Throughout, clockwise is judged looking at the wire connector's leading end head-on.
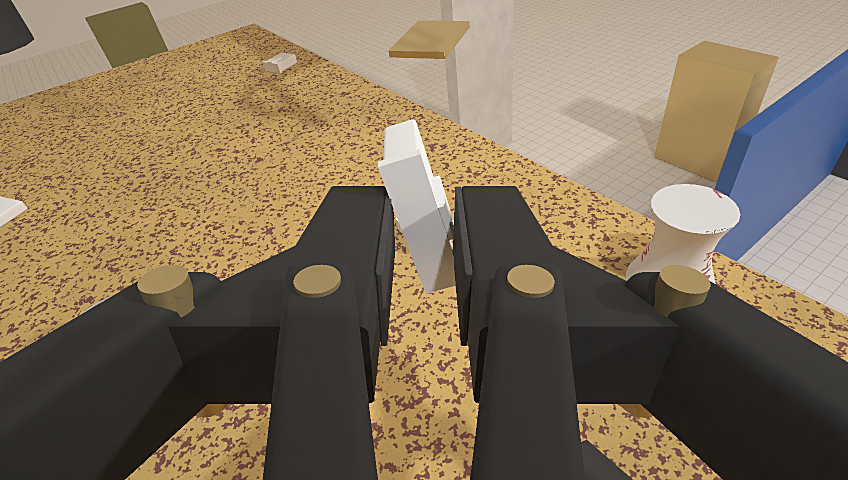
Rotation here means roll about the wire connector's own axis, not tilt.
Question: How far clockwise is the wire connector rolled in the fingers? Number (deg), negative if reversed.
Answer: 17
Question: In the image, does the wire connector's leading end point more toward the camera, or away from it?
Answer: away
